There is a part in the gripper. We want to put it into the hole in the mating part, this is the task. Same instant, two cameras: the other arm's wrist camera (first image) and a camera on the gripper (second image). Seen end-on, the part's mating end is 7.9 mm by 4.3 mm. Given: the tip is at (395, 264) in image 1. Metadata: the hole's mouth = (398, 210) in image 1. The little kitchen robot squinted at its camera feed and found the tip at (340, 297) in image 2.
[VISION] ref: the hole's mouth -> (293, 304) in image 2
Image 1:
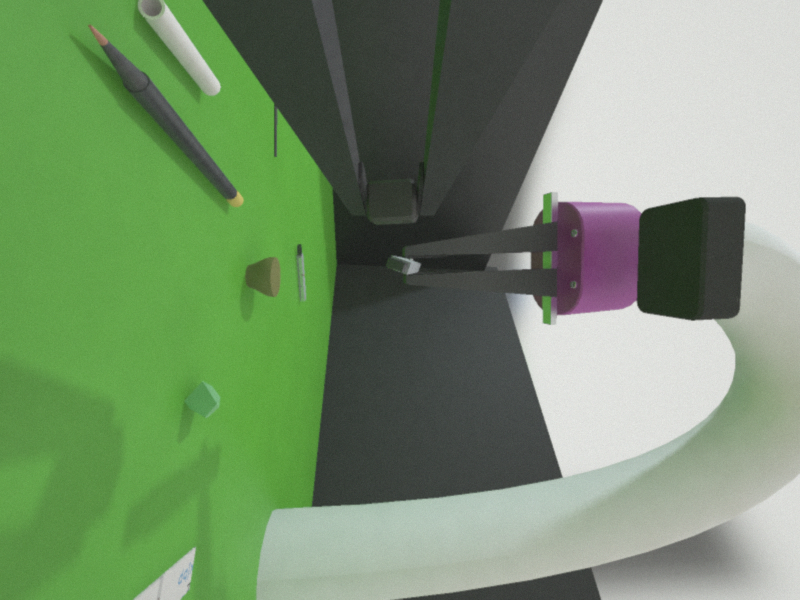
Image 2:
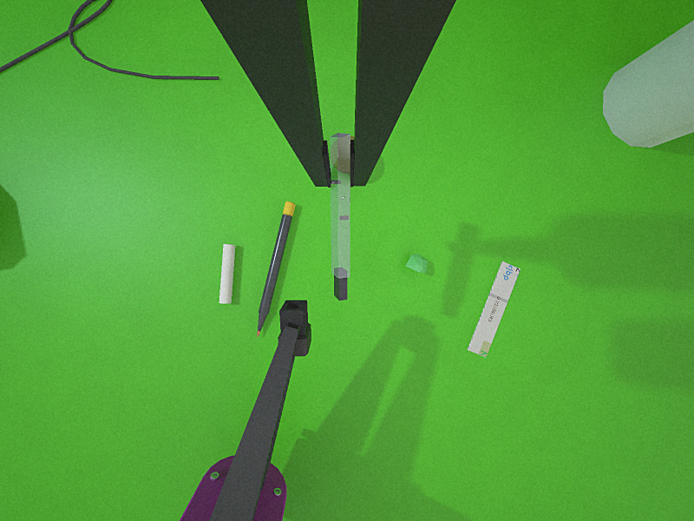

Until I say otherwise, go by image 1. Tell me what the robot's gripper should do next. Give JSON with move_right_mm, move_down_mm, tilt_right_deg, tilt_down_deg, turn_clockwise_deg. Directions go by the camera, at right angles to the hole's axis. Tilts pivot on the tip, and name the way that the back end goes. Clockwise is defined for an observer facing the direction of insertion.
{"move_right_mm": 1.7, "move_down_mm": -23.6, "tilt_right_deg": -1, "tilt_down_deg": -1, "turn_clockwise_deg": 22}
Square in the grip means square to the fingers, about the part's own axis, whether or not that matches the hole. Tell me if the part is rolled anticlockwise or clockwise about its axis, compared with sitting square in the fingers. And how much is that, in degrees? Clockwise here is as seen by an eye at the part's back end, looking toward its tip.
22 degrees anticlockwise
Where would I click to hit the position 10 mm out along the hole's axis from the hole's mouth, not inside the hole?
(401, 213)
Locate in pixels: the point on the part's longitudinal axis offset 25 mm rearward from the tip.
(402, 265)
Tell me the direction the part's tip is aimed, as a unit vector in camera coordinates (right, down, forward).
[-0.13, 0.10, -0.99]
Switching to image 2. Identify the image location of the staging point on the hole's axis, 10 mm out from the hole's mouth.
(292, 285)
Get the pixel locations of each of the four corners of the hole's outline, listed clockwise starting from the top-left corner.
(290, 301), (300, 301), (297, 308), (286, 308)
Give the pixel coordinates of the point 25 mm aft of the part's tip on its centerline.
(340, 249)
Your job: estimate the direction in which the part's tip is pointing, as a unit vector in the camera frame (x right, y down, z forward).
[0.00, 0.97, 0.23]
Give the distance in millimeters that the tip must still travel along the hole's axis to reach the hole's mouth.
2.7 mm
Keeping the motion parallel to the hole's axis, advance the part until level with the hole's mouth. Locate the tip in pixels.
(340, 302)
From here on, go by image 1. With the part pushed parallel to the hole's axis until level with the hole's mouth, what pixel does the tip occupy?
(394, 264)
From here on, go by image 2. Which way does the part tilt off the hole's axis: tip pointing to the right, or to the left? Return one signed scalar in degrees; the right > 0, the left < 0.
0
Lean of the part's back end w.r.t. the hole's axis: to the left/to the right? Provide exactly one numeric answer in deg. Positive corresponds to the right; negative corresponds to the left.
0
